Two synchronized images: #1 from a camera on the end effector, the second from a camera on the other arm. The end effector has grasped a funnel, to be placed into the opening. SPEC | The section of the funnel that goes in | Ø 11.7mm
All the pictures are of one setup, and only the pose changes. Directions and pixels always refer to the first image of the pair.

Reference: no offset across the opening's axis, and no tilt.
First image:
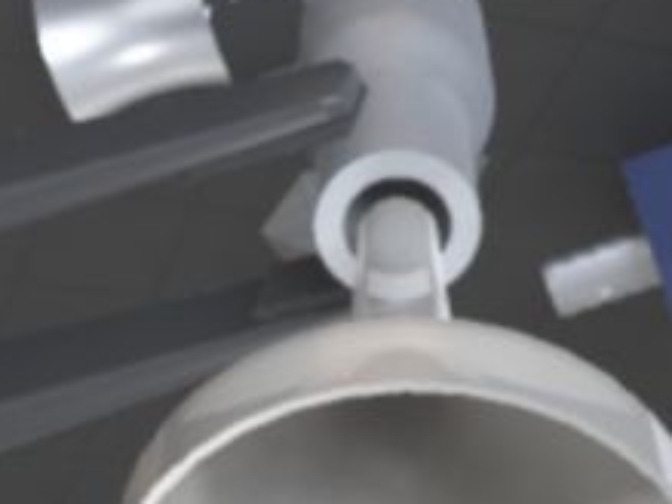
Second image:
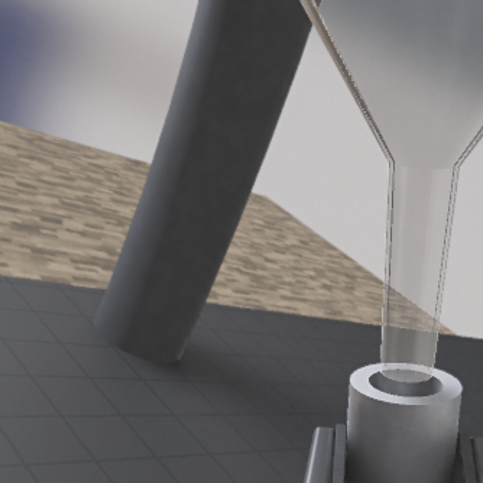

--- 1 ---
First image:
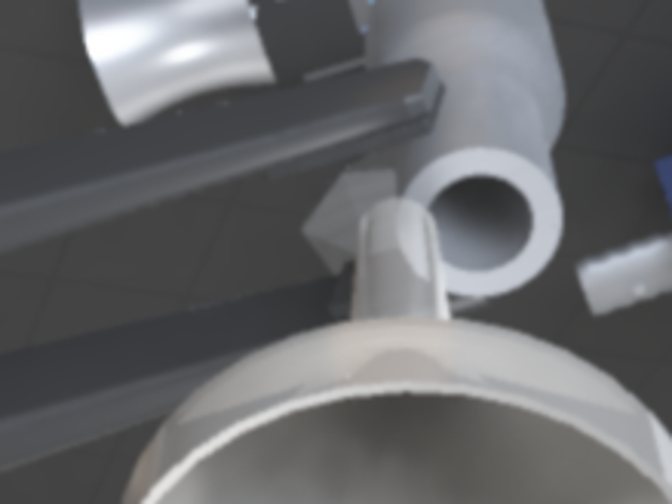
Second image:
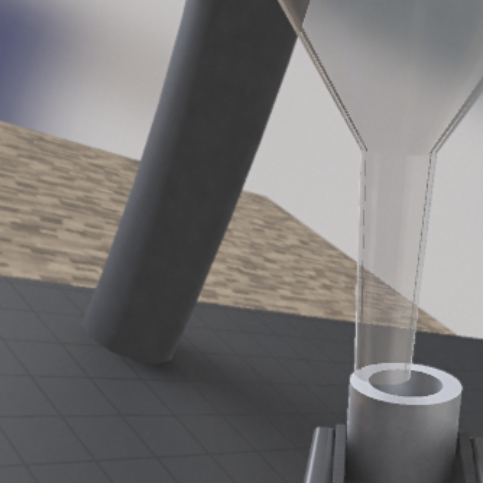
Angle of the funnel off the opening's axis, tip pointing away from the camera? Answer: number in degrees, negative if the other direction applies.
0
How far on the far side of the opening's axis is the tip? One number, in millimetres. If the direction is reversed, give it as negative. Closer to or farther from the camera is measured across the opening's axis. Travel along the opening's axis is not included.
-1.9
